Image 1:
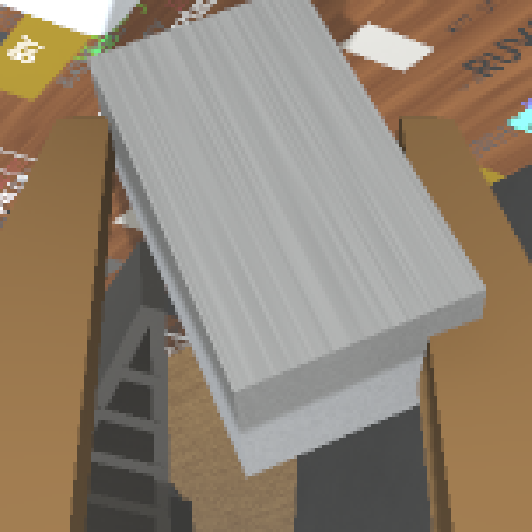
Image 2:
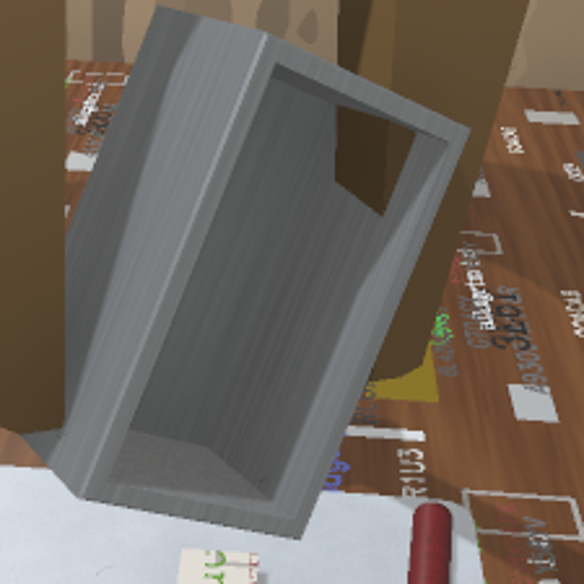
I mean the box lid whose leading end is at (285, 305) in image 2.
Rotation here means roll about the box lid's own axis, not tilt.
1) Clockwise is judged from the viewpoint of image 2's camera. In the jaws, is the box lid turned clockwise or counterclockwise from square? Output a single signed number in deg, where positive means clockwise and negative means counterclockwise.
22
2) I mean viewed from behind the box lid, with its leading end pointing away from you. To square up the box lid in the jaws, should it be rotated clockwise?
Yes
